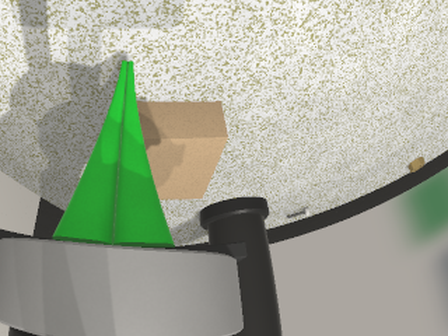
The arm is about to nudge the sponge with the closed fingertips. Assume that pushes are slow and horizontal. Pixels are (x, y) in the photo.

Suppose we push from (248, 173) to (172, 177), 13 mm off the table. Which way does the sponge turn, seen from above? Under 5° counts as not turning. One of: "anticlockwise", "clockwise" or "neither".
clockwise
